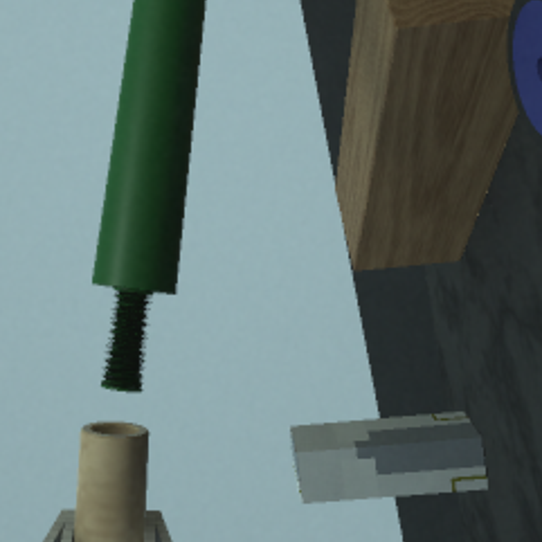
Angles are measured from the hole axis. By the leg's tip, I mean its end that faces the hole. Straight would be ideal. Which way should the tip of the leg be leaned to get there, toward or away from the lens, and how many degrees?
Away from the lens, 4.6°
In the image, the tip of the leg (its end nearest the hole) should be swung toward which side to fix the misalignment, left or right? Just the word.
right
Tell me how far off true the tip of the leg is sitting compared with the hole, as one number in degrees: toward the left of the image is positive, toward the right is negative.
4.7°
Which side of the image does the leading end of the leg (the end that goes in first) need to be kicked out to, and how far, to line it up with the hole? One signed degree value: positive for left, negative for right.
-4.7°
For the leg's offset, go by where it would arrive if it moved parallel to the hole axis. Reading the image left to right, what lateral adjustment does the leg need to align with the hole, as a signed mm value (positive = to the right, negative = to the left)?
-1 mm
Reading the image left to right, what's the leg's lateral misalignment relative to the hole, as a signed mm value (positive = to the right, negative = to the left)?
+1 mm
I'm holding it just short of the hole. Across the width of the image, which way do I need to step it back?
To the left.
